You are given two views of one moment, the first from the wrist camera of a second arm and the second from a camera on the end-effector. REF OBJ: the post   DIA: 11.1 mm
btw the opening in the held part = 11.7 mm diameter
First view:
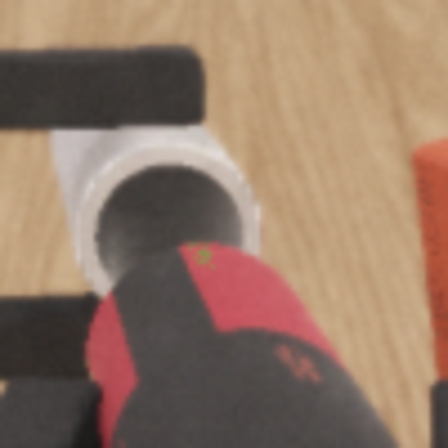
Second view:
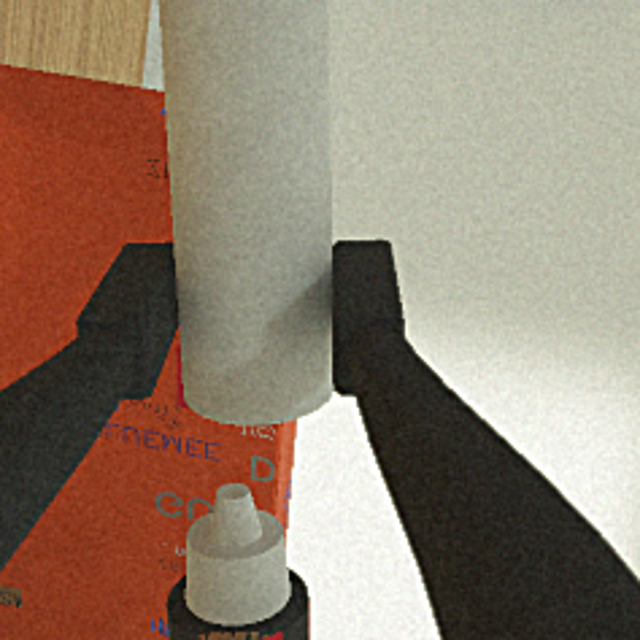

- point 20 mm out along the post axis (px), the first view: (157, 251)
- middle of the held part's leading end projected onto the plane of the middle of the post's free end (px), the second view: (263, 489)
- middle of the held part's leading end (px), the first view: (170, 237)
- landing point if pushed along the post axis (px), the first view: (184, 268)
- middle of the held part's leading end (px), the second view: (259, 393)
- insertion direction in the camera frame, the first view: [0.22, 0.34, -0.92]
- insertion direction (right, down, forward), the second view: [0.01, 0.94, 0.33]
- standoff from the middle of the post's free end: 11 mm
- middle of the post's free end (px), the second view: (233, 491)
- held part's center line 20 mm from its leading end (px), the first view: (148, 191)
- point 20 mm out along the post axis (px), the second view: (223, 306)
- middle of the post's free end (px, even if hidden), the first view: (182, 309)
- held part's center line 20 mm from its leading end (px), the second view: (251, 196)
